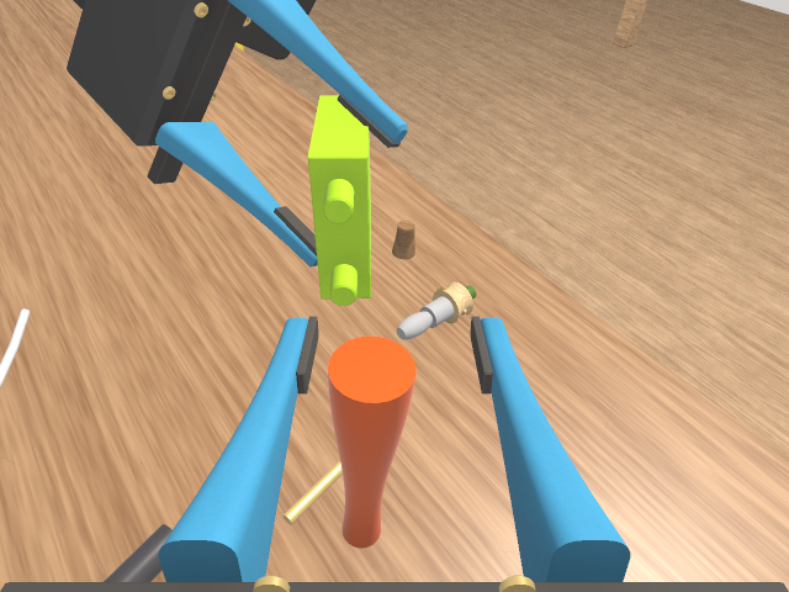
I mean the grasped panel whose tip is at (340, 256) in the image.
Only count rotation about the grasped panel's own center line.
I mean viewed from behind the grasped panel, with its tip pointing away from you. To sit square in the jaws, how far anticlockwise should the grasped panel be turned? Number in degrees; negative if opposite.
32
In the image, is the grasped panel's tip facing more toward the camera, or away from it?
Toward
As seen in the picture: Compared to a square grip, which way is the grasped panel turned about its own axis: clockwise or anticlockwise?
Anticlockwise
